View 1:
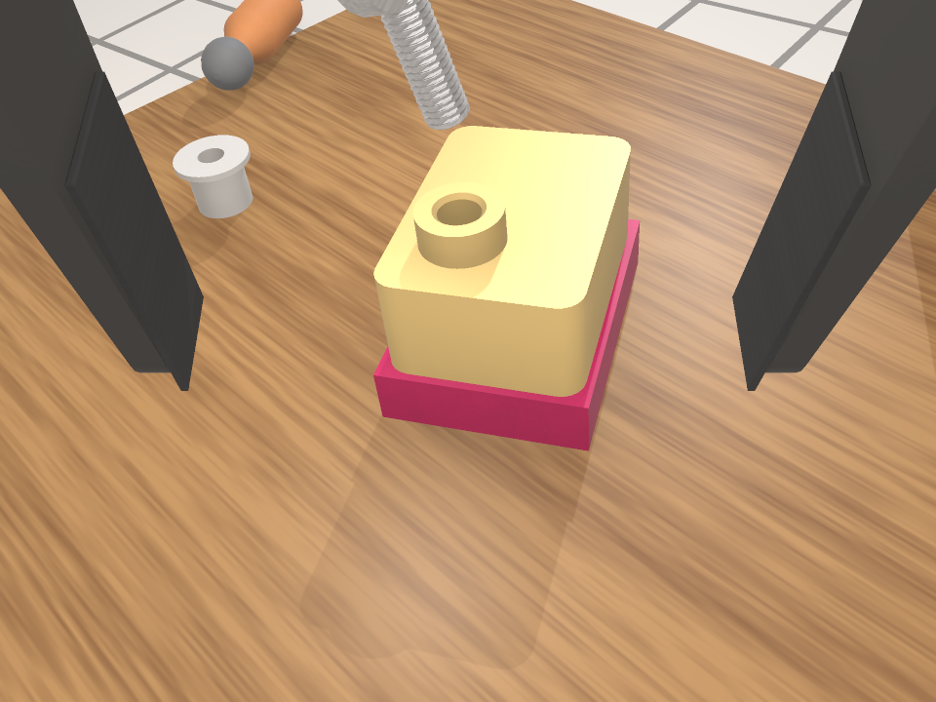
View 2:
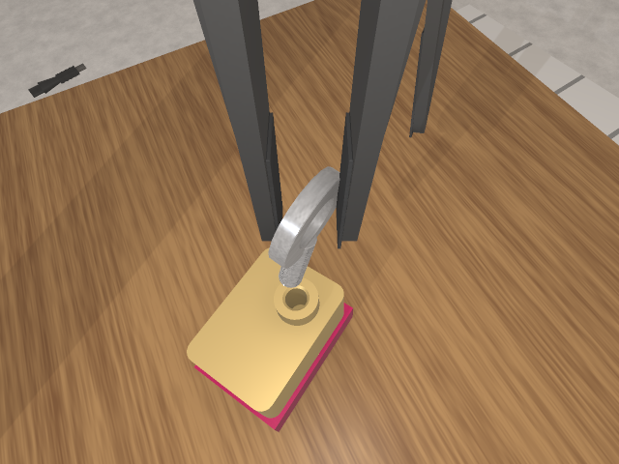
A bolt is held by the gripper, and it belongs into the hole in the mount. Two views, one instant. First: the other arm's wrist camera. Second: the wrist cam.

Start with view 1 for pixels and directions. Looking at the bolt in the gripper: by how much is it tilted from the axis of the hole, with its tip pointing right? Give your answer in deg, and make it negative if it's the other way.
13

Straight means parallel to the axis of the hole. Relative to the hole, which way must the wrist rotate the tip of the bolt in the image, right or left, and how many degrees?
Left, 13 degrees

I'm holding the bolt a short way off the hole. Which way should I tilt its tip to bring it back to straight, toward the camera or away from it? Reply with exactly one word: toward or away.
toward

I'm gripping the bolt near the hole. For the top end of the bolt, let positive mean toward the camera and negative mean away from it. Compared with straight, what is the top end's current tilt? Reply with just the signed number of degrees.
5
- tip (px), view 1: (448, 115)
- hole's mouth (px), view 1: (458, 208)
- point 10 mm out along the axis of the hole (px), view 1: (454, 171)
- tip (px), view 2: (290, 277)
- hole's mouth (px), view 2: (296, 297)
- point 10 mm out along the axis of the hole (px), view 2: (293, 289)
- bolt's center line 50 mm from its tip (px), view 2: (311, 210)
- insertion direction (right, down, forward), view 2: [0.07, 0.50, 0.86]
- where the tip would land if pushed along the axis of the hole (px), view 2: (295, 297)
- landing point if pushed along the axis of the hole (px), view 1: (458, 208)

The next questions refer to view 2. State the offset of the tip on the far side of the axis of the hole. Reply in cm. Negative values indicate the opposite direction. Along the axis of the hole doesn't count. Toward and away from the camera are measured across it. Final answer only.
0.00

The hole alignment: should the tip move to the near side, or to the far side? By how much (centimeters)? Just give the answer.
0.00 cm
